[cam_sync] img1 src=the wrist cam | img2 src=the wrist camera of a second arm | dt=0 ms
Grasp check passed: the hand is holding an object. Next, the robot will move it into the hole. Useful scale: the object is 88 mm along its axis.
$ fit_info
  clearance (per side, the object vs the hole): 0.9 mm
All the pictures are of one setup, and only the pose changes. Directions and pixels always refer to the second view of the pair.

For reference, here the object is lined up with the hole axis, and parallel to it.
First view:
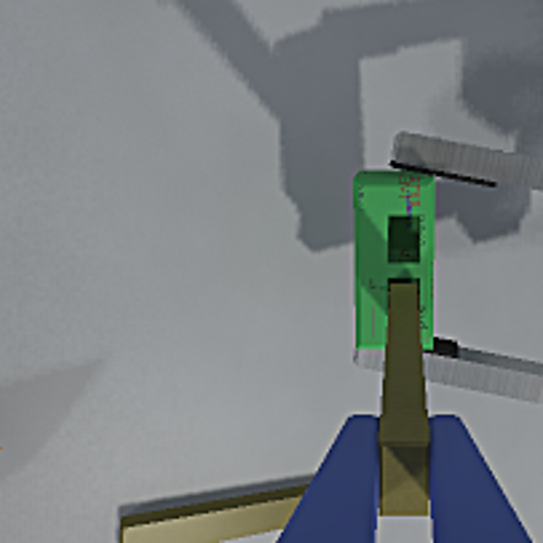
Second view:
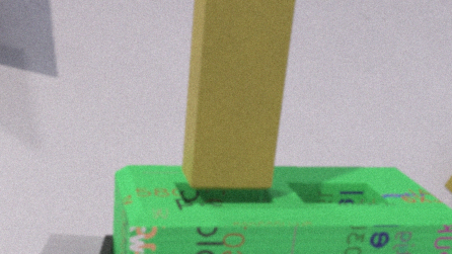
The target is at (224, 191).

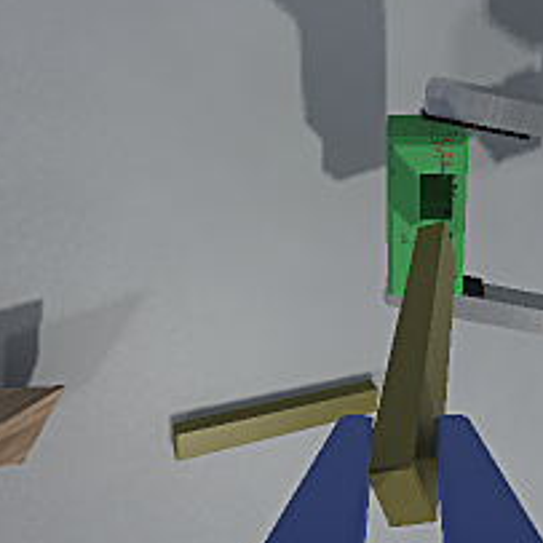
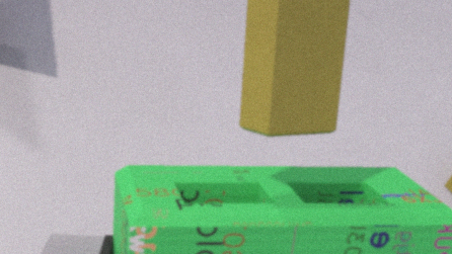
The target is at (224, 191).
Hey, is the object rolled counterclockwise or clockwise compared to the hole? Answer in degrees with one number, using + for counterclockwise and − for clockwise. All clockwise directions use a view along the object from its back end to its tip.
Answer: 18
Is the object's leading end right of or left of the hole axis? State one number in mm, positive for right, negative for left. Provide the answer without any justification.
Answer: 8.4
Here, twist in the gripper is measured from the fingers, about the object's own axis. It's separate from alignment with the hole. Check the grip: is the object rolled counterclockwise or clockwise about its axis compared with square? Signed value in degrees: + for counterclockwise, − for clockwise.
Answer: 18
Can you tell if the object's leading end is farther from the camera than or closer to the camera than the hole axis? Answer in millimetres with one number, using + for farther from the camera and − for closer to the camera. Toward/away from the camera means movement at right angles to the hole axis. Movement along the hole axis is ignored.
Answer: 2.6
